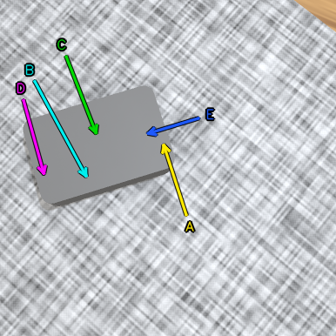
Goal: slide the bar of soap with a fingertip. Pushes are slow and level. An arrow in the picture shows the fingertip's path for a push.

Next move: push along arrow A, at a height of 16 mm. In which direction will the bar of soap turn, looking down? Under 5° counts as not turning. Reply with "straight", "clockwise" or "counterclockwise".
counterclockwise
